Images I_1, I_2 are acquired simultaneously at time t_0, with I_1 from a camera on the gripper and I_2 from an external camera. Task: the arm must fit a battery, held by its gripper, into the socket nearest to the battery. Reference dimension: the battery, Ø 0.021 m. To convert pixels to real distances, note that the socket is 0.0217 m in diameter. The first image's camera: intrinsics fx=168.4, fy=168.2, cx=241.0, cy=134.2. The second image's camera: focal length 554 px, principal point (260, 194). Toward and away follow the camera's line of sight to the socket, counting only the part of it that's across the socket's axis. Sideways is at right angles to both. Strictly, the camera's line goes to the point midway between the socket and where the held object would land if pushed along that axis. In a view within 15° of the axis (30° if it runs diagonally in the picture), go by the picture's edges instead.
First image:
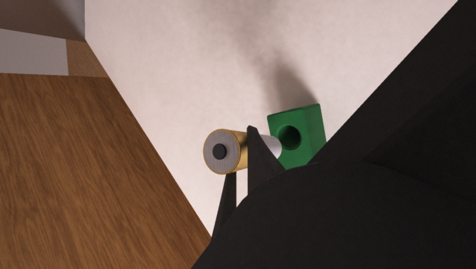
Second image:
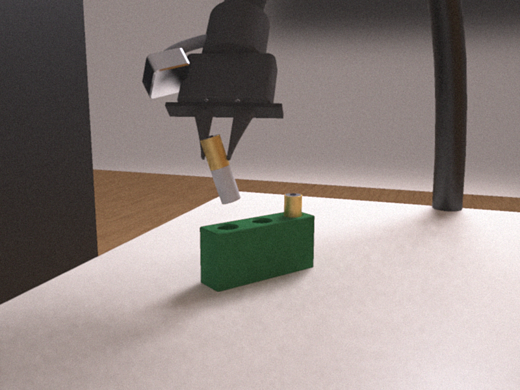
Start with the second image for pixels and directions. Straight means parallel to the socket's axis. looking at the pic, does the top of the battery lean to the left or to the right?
left
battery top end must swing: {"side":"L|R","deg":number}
{"side":"R","deg":18}
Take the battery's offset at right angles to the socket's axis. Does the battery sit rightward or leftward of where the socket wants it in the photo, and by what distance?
Rightward, 4.9 mm
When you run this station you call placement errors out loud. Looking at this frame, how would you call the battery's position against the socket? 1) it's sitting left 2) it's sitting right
2
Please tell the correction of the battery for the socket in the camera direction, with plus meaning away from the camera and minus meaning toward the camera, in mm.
+3.6 mm
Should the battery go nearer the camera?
No
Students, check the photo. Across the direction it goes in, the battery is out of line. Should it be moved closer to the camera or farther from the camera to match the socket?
Farther
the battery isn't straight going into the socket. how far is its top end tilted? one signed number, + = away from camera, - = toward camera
+2°
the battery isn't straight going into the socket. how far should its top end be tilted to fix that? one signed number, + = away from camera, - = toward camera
-2°
